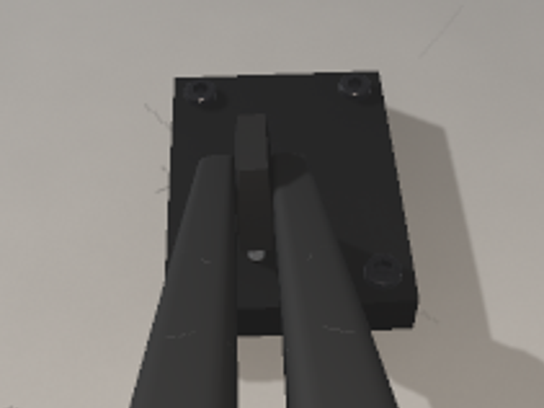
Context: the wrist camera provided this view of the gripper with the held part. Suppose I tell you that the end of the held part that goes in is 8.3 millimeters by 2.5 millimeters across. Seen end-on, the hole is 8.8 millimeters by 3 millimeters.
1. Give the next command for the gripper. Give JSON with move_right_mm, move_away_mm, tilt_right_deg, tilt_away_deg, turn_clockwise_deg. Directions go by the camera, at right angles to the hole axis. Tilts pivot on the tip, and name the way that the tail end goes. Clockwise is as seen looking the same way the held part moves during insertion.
{"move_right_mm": 0.0, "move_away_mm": 0.0, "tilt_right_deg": 0, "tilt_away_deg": 0, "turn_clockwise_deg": 0}

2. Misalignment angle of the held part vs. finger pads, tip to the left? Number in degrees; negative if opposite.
0

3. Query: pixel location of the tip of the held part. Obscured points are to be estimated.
(256, 241)

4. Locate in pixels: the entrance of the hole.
(255, 242)

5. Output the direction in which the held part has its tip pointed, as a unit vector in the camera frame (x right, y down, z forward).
[0.01, 0.71, 0.71]

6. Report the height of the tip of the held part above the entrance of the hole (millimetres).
0.1 mm

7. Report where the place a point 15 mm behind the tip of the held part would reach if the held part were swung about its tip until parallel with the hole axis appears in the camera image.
(253, 184)
